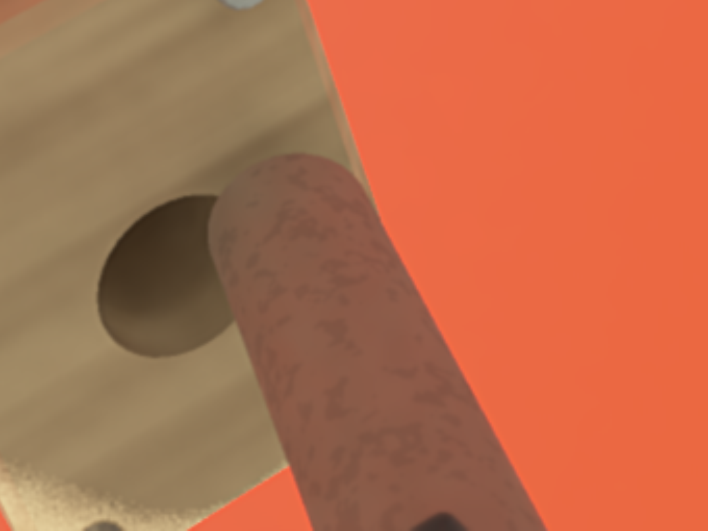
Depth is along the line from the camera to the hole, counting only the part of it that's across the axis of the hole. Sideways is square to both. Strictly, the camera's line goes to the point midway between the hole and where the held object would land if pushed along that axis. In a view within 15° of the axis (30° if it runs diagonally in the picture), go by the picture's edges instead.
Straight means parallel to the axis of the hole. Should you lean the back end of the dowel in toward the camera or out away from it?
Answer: away
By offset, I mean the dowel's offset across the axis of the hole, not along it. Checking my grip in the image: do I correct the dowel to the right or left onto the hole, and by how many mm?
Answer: Left, 9.6 mm
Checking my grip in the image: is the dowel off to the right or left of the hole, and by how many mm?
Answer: Right, 9.6 mm
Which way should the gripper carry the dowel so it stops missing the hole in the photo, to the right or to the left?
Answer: It should carry it to the left.
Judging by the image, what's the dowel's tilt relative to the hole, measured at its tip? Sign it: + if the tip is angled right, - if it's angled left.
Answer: 12°
